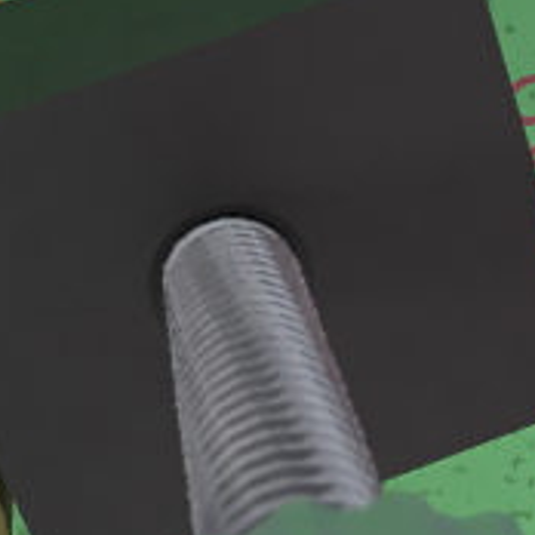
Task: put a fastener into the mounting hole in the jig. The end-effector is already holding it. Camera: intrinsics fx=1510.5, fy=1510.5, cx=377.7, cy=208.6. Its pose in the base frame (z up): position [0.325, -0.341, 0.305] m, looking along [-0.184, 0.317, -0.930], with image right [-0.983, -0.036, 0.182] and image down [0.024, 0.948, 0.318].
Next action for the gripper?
Shift the fastener 4 mm further from the camera. Then guide it straight in.
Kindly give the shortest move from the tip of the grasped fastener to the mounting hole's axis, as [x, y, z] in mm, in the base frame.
[-1.1, 4.3, 0.0]
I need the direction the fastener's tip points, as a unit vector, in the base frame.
[0.00, 0.00, -1.00]
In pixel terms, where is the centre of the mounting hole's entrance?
[232, 283]
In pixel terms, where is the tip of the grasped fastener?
[230, 280]
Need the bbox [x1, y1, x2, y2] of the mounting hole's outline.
[161, 217, 301, 347]
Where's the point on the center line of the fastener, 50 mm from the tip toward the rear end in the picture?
[271, 441]
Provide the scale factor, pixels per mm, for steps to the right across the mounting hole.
6.7
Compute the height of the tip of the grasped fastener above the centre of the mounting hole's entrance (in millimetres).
10 mm
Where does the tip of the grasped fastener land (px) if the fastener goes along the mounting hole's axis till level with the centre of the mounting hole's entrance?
[224, 256]
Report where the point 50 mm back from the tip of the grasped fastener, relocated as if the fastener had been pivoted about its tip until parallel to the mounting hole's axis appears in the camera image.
[271, 441]
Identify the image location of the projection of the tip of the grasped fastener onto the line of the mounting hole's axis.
[238, 308]
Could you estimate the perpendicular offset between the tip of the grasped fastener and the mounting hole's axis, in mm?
4 mm
